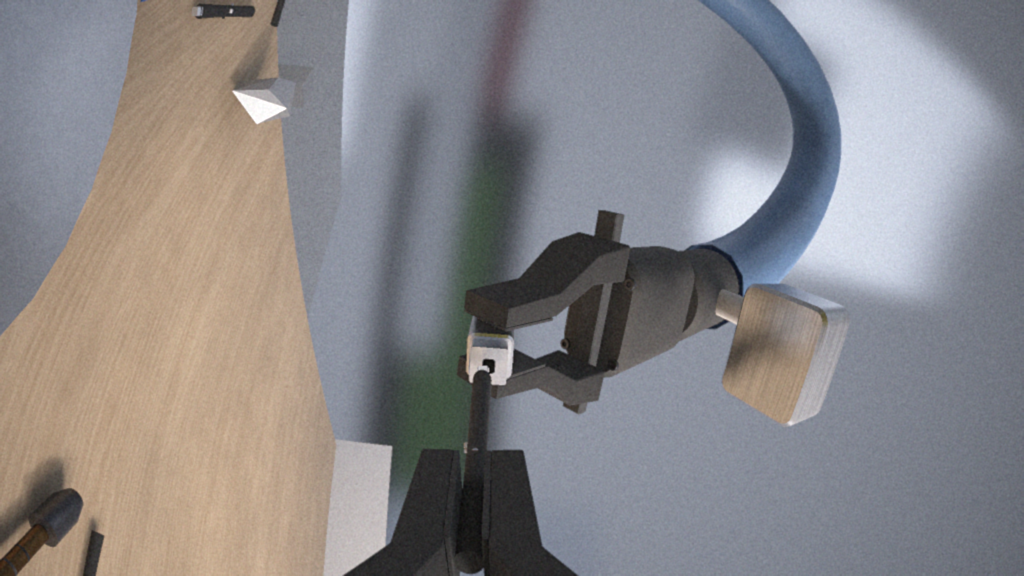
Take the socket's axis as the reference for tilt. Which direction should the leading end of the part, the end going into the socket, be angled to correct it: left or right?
right

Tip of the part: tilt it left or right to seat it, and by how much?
Right by 2°

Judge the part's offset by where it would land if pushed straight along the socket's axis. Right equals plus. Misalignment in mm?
-1.4 mm

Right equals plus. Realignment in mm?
1.4 mm
